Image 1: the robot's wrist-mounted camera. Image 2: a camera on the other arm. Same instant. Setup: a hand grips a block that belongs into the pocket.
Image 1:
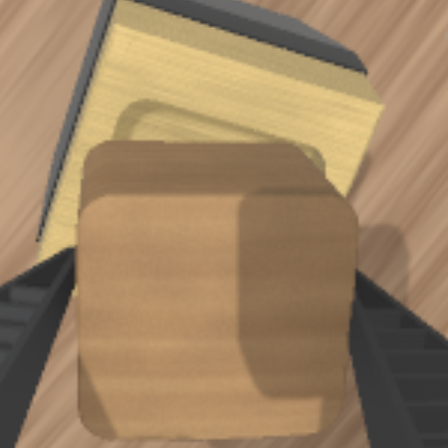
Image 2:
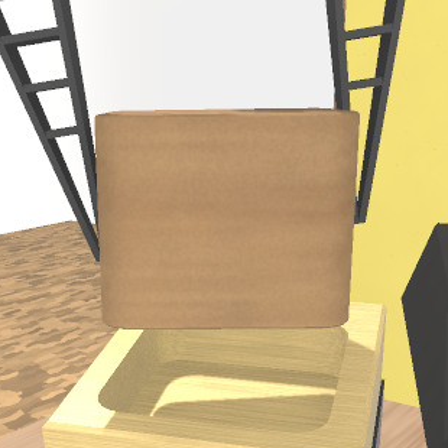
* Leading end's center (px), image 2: (221, 298)
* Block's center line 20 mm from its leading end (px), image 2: (221, 215)
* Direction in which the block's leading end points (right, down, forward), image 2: [0.01, 0.95, 0.30]
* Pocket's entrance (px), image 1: (197, 215)
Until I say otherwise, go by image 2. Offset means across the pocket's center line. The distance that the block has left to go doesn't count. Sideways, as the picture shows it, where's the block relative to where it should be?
Too far left
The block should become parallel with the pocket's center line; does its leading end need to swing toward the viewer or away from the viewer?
Away
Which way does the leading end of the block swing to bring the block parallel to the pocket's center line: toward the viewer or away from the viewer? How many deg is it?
Away, 11°
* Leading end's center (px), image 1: (195, 248)
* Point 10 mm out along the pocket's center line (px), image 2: (228, 327)
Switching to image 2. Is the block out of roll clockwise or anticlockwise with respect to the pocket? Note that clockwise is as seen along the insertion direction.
Anticlockwise
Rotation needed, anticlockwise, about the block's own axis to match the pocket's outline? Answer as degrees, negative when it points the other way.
-16
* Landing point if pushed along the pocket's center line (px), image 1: (191, 213)
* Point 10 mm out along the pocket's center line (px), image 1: (199, 235)
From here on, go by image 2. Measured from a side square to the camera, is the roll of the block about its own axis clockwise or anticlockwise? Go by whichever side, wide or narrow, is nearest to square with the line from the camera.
Anticlockwise
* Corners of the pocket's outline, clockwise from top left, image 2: (158, 309), (351, 324), (325, 436), (87, 408)
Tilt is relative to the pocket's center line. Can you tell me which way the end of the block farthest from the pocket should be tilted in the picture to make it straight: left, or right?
Left
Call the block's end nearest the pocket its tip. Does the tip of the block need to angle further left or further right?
Further right
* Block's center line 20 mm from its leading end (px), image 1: (204, 280)
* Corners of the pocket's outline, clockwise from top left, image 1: (127, 91), (334, 152), (260, 321), (66, 271)
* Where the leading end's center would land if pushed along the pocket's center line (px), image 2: (223, 362)
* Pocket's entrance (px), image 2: (229, 363)
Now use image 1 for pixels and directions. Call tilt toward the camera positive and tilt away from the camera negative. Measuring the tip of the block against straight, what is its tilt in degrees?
-10°
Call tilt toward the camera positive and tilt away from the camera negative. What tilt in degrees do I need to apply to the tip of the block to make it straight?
+10°
